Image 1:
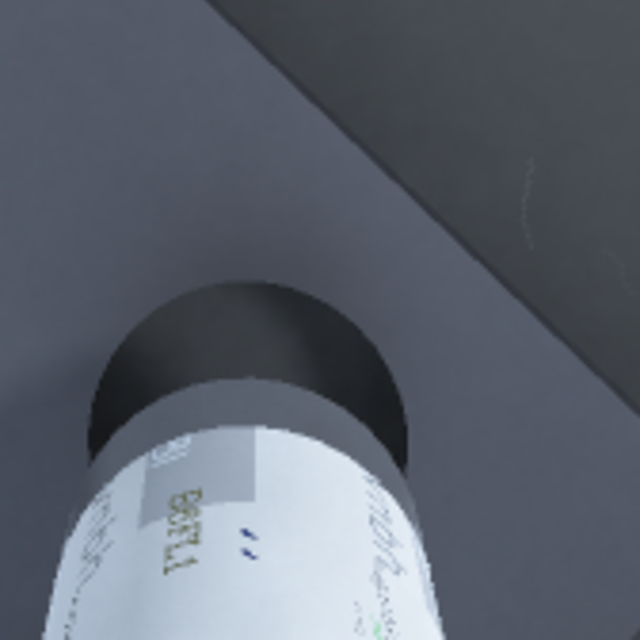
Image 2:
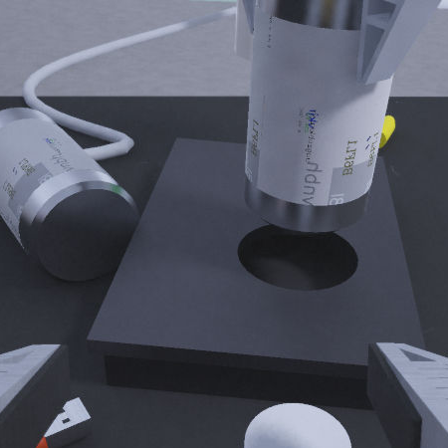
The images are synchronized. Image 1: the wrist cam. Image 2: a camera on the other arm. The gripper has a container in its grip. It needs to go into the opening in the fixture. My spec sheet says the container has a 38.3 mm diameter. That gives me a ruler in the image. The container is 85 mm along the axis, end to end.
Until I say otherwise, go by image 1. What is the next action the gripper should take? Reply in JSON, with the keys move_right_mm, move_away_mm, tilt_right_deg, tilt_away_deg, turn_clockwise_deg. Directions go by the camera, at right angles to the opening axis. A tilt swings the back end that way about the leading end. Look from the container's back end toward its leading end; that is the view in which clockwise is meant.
{"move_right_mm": 0.0, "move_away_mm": 0.1, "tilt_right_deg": -2, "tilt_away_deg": -1, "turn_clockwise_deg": 0}
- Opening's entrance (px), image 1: x=247, y=443
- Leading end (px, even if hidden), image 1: x=243, y=544
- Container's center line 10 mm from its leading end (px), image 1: x=243, y=611
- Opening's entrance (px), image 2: x=297, y=253
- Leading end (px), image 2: x=304, y=203
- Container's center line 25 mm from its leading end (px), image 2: x=314, y=129
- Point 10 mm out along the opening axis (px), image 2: x=301, y=228
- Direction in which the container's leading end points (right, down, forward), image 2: [-0.08, 0.80, 0.60]
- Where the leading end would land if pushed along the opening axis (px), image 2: x=298, y=253
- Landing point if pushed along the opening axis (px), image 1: x=247, y=442
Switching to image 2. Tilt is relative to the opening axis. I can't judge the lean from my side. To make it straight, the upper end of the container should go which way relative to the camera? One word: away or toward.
away
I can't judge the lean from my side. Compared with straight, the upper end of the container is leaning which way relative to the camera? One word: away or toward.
toward
